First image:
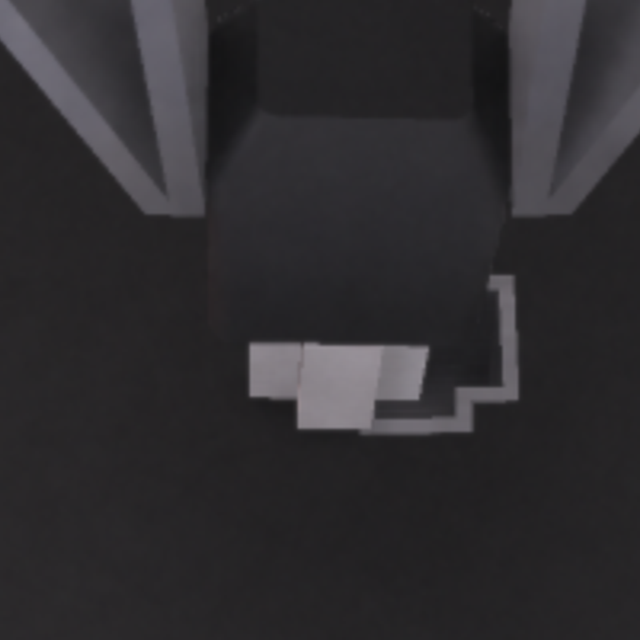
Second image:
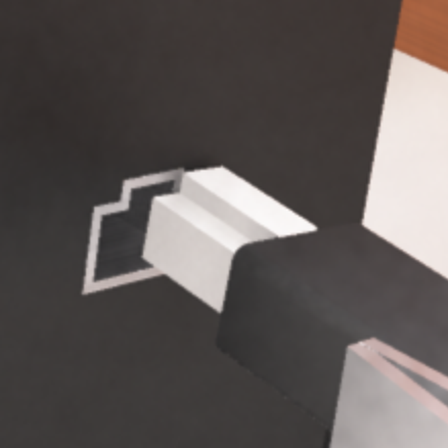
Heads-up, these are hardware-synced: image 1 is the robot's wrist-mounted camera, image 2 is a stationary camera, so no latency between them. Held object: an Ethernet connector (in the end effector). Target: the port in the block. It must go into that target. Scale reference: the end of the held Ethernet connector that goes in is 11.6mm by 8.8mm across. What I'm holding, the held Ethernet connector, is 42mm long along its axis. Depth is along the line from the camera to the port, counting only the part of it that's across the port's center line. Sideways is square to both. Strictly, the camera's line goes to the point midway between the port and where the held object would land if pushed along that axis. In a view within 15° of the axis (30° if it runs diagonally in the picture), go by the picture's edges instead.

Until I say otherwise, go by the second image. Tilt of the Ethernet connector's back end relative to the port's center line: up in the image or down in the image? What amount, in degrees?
3 deg down

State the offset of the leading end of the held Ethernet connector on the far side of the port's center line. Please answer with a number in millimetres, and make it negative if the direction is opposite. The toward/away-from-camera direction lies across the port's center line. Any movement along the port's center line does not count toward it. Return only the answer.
+4.0

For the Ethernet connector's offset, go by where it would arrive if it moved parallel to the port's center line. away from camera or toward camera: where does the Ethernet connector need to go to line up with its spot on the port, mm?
toward camera, 4.0 mm

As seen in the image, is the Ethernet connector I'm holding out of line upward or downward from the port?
upward

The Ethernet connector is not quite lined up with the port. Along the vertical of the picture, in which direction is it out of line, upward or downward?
Upward

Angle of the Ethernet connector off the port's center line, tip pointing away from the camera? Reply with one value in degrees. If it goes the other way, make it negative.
+2

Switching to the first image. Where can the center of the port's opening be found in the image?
(413, 339)

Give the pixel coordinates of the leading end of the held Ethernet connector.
(333, 355)

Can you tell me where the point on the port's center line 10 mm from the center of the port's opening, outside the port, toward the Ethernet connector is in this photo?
(416, 284)

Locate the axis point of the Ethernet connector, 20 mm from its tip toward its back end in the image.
(346, 231)

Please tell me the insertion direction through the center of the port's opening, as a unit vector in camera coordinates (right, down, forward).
[0.00, 0.31, 0.95]

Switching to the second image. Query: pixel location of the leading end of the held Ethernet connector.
(192, 218)

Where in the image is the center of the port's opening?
(145, 237)

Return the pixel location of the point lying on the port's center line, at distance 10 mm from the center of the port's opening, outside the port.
(212, 277)

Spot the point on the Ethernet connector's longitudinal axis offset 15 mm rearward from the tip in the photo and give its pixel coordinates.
(287, 283)

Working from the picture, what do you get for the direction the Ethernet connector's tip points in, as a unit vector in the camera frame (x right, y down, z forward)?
[-0.69, -0.40, 0.60]

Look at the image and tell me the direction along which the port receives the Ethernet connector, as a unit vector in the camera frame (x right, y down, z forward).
[-0.73, -0.36, 0.58]

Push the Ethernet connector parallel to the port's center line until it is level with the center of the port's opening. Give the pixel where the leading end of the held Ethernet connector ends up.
(188, 216)

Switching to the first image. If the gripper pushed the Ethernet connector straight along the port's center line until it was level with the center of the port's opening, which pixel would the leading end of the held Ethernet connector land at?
(334, 357)
